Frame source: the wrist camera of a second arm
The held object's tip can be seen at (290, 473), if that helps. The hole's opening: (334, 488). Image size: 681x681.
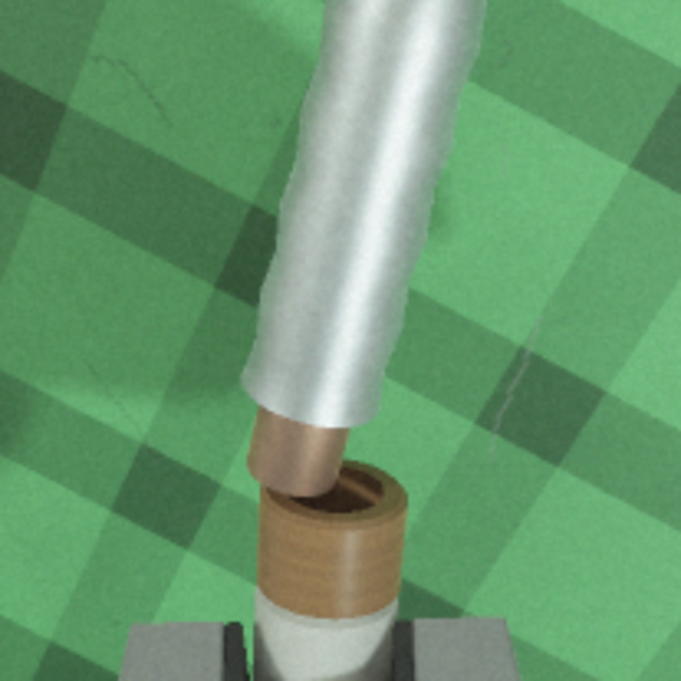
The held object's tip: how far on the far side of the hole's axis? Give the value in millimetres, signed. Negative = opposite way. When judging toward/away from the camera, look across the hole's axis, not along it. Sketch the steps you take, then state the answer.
Leading end at (290, 473), hole at (334, 488)
Gap along the axis ≈ 0.9 mm
Pushed straight in, it lands at (289, 486)
Its miss has a component of 0.7 px towards the camera
Scale that way ≈ 7.44 px/mm
Offset = 0.7 / 7.44 = 0.1 mm
Answer: -0.1
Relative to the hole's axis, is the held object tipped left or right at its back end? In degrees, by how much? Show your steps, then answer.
Leading end at (290, 473)
20 mm back along its center line: (367, 164)
If it were straight, that would be at (307, 154)
The difference has a component of 60.9 px right
At about 18.01 px/mm, that's 60.9 / 18.01 = 3.4 mm
Its back end leans asin(3.4 / 20) = 10° that way, so its leading end points left
Answer: right, 10°
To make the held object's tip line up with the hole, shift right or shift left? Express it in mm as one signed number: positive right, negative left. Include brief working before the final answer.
Leading end at (290, 473), hole at (334, 488)
Gap along the axis ≈ 0.9 mm
Pushed straight in, it lands at (289, 486)
Its miss has a component of 44.7 px left
Scale that way ≈ 15.98 px/mm
Offset = 44.7 / 15.98 = 2.8 mm
Answer: 2.8
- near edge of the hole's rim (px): (333, 512)
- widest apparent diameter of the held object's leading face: 92 px
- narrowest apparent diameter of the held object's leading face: 43 px
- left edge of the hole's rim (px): (284, 485)
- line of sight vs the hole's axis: 62°
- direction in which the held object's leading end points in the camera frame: [-0.23, 0.85, 0.47]
